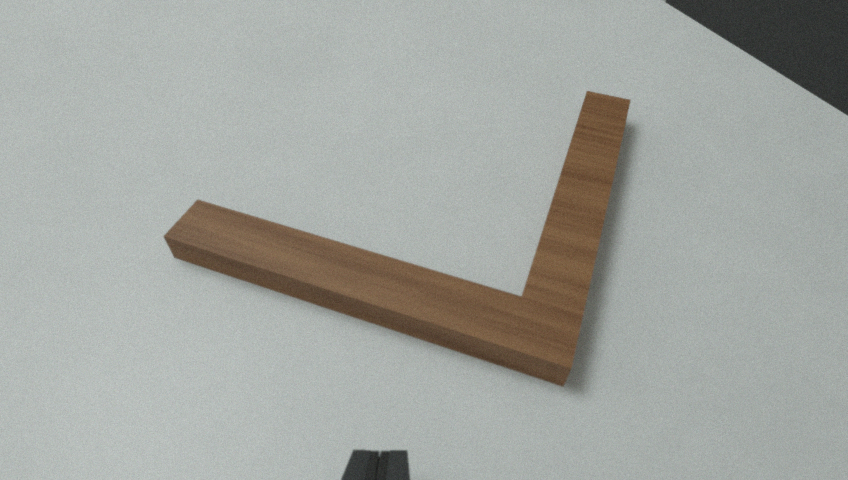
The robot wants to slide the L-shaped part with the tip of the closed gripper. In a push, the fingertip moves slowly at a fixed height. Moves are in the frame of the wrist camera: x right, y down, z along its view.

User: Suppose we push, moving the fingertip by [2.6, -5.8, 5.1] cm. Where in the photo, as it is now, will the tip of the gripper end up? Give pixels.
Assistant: [466, 248]

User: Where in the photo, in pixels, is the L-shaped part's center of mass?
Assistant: [472, 238]

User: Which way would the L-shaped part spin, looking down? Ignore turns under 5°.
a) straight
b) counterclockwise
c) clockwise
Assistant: a

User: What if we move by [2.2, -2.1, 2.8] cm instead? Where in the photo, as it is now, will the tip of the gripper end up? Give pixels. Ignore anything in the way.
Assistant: [458, 371]

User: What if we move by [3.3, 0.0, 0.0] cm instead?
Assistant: [509, 478]

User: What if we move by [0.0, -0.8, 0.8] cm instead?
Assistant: [380, 436]

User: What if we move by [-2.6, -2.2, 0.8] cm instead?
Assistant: [285, 383]
